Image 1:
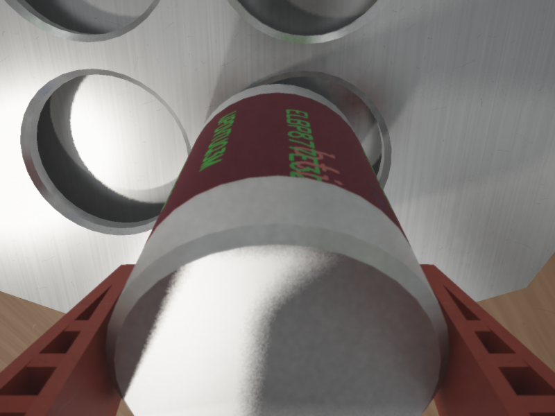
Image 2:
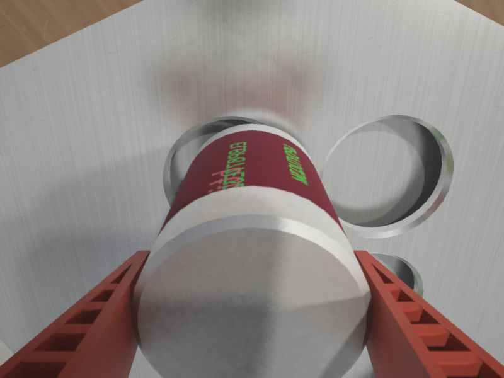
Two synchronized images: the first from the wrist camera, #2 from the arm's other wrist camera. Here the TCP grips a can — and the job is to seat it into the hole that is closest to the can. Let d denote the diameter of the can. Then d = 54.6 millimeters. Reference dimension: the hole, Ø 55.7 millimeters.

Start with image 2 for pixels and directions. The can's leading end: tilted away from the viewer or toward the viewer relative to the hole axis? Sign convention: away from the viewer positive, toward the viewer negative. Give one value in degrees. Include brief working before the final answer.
Leading end at (252, 186)
50 mm back along its center line: (252, 245)
If it were straight, that would be at (257, 255)
The difference has a component of 10.0 px toward the viewer
At about 2.67 px/mm, that's 10.0 / 2.67 = 3.7 mm
Its rear end leans asin(3.7 / 50) = 4° that way, so its leading end points away from the viewer
Answer: 4
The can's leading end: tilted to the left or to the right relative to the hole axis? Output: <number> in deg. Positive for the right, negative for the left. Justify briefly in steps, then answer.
Leading end at (252, 186)
50 mm back along its center line: (252, 245)
If it were straight, that would be at (257, 255)
The difference has a component of 5.7 px to the left
At about 3.22 px/mm, that's 5.7 / 3.22 = 1.8 mm
Its rear end leans asin(1.8 / 50) = 2° that way, so its leading end points to the right
Answer: 2
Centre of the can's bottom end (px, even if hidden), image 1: (277, 165)
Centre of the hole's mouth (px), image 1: (302, 161)
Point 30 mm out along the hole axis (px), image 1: (304, 195)
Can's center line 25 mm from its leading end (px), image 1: (277, 200)
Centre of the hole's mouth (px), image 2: (232, 183)
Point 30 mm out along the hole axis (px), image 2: (231, 217)
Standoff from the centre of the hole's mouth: 3.9 mm
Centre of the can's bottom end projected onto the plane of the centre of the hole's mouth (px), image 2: (251, 182)
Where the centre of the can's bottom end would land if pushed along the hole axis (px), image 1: (277, 162)
